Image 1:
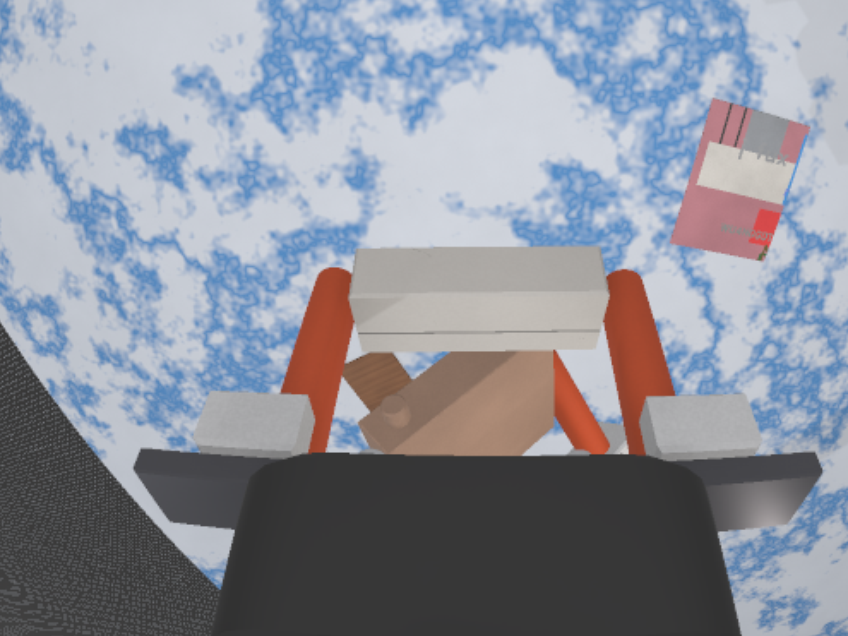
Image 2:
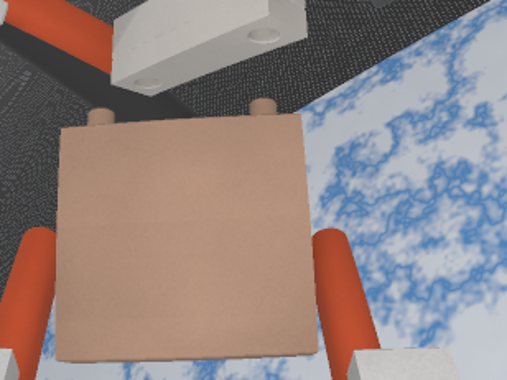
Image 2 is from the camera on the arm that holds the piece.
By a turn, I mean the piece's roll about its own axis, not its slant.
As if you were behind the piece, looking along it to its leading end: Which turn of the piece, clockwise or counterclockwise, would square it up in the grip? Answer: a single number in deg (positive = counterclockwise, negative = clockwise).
-5
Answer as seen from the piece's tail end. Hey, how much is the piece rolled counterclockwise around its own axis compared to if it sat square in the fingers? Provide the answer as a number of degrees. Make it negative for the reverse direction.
+5
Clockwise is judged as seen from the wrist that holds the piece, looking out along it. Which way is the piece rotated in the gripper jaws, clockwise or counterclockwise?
counterclockwise
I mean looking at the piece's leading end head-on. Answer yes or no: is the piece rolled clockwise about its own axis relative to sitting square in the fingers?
yes
